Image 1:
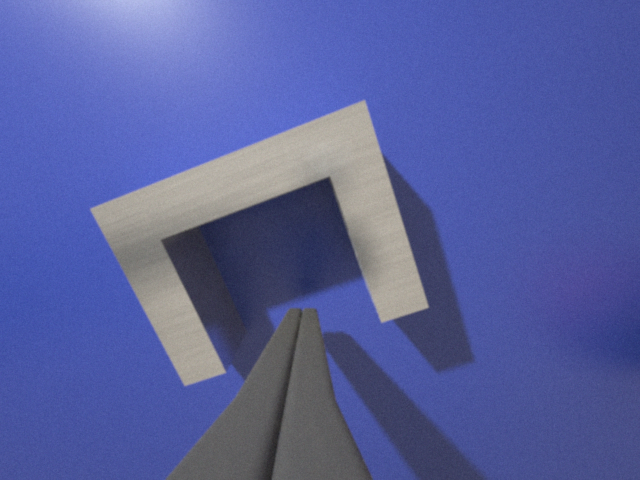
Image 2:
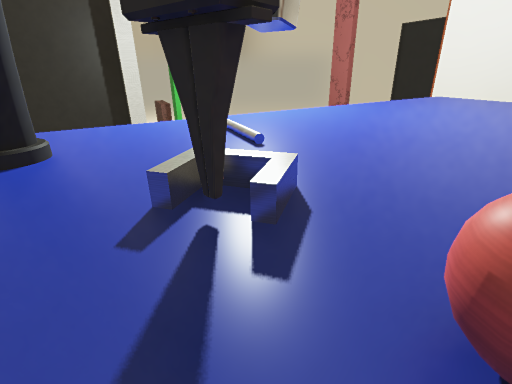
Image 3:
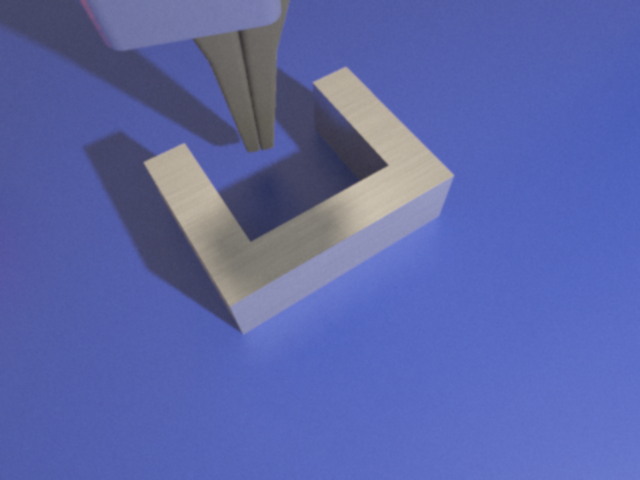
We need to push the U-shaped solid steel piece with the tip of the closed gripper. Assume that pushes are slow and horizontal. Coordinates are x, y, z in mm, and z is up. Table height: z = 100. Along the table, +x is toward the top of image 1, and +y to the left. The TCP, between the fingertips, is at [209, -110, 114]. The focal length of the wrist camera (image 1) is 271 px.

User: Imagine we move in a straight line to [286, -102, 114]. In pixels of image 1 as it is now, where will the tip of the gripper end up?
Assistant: [282, 143]

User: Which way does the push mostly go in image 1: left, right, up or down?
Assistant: up

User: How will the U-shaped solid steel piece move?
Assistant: It slides, and turns counterclockwise by about 5° (seen from above).

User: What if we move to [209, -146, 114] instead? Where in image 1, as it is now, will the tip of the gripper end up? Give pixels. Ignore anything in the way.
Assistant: [379, 315]
